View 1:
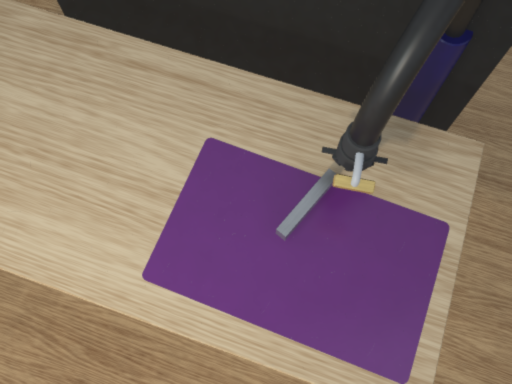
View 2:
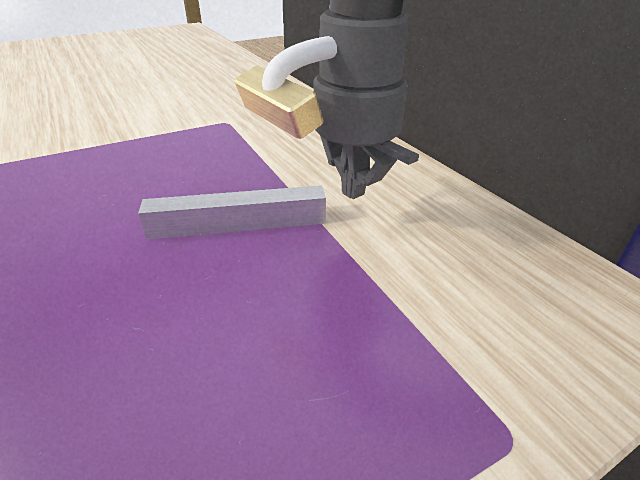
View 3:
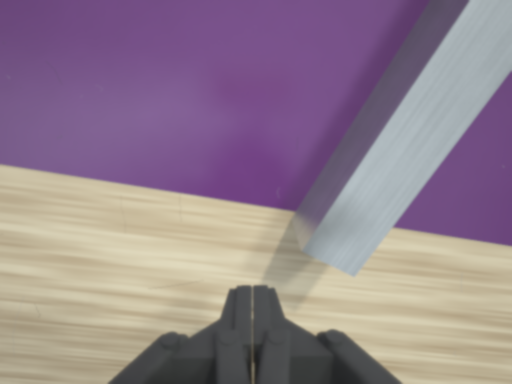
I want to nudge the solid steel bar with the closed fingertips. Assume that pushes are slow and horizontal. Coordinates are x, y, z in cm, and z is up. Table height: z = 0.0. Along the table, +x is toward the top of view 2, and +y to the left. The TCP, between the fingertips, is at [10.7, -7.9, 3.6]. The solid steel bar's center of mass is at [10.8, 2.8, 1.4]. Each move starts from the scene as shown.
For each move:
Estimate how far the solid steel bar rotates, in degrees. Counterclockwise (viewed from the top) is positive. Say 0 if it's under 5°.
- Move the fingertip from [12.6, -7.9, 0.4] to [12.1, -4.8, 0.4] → 0
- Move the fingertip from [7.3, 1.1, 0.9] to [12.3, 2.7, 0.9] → 29
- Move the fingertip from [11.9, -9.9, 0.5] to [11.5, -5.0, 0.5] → 0
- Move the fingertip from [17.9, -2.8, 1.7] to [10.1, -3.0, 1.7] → -25
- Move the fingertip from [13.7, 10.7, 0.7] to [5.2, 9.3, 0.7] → 41
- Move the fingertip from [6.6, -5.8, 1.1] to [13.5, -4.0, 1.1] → 26
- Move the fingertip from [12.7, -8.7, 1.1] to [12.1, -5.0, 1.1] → 0
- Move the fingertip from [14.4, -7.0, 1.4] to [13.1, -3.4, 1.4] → 0
